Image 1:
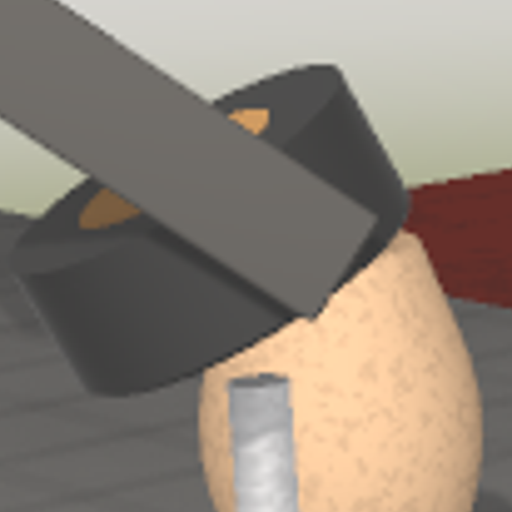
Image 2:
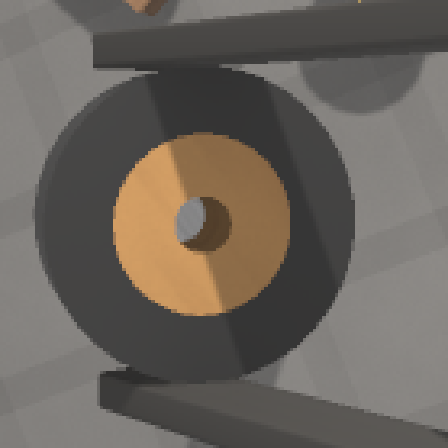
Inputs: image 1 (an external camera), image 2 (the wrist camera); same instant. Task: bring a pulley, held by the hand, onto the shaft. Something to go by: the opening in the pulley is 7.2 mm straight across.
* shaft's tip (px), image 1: [258, 380]
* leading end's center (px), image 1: [248, 295]
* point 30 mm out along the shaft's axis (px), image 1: [236, 92]
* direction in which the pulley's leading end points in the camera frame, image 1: [0.48, 0.78, 0.39]
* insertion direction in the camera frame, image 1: [0.06, 0.94, 0.34]
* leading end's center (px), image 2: [179, 215]
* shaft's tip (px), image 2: [190, 225]
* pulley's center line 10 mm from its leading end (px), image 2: [194, 221]
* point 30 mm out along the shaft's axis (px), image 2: [129, 242]
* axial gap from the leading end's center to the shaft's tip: 9 mm
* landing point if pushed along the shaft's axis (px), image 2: [196, 211]
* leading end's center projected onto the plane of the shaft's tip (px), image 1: [255, 385]
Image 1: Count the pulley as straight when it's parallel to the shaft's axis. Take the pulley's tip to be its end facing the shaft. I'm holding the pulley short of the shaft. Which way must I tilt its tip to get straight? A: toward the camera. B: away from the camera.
A
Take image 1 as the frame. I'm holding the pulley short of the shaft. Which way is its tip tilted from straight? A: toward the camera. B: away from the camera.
B
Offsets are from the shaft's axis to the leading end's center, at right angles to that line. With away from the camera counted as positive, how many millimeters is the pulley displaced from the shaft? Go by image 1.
-2 mm
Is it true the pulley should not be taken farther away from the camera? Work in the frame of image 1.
No
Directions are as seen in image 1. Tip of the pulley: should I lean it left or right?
Left.
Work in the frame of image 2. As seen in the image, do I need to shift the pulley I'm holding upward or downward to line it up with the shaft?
downward
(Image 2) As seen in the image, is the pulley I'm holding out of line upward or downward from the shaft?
upward
